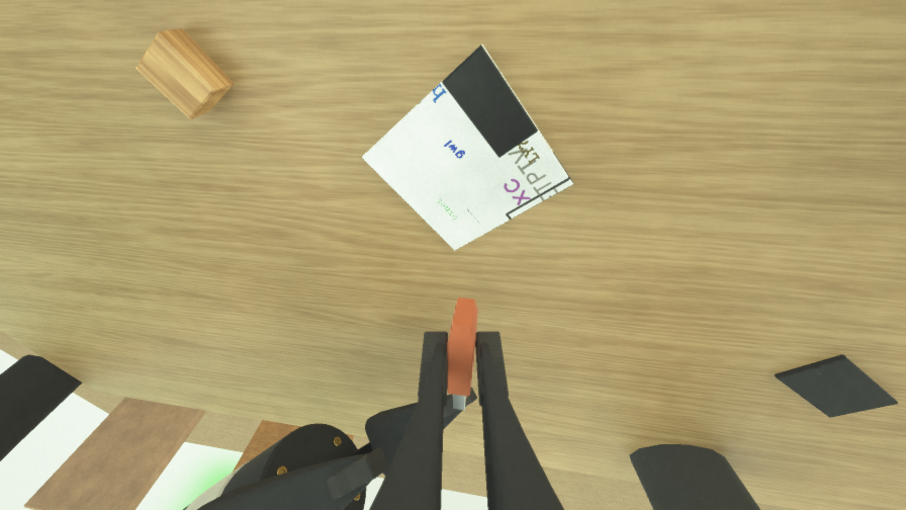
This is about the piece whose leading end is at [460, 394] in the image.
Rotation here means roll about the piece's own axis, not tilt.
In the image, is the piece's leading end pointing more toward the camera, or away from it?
away

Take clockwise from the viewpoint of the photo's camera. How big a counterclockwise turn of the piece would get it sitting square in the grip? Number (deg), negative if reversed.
9

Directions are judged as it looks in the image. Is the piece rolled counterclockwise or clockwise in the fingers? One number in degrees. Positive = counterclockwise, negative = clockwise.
-9
